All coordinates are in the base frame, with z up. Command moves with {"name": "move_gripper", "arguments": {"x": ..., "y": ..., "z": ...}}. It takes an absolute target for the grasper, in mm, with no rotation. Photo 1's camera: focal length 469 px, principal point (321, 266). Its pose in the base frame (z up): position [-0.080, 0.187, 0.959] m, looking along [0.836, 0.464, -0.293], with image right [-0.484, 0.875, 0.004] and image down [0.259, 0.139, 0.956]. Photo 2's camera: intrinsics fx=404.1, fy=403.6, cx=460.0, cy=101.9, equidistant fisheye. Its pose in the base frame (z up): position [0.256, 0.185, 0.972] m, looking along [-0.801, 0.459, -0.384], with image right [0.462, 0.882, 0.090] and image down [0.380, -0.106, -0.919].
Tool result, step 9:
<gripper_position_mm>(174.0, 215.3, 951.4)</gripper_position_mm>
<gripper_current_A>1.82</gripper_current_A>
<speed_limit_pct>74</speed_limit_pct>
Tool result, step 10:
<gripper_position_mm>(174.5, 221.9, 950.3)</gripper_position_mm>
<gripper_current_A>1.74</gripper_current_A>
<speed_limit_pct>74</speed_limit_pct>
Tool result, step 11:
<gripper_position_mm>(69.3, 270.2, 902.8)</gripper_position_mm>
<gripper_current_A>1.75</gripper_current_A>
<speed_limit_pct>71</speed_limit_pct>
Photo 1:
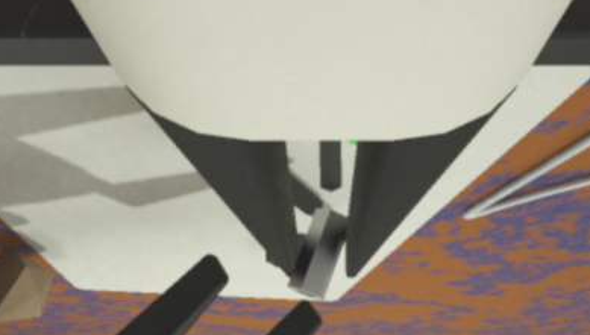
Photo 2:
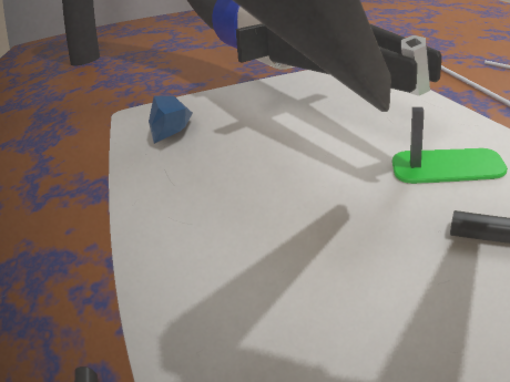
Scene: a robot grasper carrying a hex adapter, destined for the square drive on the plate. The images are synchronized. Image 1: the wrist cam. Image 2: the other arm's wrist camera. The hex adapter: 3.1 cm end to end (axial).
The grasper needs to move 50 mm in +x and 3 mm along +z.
{"name": "move_gripper", "arguments": {"x": 119.3, "y": 270.2, "z": 905.8}}
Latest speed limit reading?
71%
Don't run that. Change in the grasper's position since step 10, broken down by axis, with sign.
(-105.2, 48.3, -47.5)
